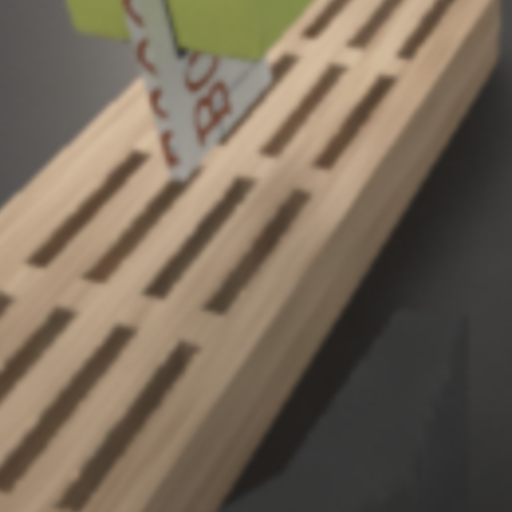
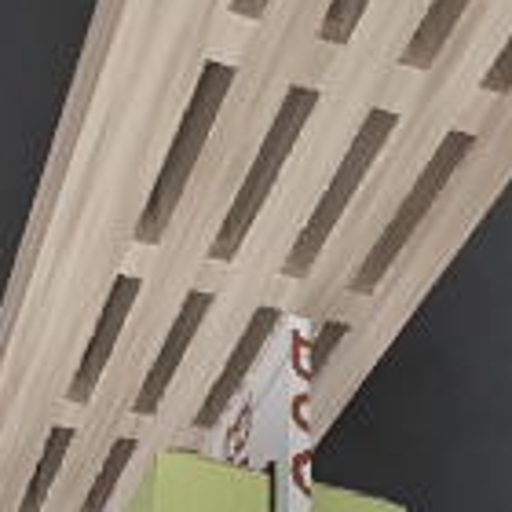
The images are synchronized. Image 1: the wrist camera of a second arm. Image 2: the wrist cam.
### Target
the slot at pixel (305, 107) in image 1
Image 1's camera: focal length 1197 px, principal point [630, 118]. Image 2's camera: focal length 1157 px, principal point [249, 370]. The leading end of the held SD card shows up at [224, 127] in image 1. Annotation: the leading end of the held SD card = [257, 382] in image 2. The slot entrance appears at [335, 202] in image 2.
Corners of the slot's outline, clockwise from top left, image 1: [331, 63], [348, 67], [276, 157], [257, 152]
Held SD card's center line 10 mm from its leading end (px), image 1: [210, 67]
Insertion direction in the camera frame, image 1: [-0.08, 0.79, 0.60]
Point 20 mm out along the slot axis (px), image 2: [353, 349]
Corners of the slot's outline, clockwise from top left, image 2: [373, 109], [401, 117], [302, 281], [277, 276]
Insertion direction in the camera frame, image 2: [-0.04, -0.79, 0.62]
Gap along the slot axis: 10 mm
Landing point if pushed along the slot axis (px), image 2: [253, 315]
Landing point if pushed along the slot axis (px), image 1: [232, 182]
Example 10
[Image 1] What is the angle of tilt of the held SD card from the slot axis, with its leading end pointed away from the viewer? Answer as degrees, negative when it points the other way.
-2
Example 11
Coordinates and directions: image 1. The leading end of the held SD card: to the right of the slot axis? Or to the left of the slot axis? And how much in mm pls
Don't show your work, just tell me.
12 mm left
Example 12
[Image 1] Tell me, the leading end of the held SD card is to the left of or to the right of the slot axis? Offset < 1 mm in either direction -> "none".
Left
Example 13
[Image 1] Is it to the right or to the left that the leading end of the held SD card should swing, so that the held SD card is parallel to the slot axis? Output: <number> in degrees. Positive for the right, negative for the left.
-3
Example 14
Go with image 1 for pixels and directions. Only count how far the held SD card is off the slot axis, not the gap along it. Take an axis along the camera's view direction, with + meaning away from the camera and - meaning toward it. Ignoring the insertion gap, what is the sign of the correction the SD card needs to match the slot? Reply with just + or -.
+
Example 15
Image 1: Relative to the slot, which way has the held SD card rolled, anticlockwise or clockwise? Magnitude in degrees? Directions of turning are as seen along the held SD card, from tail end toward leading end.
0°
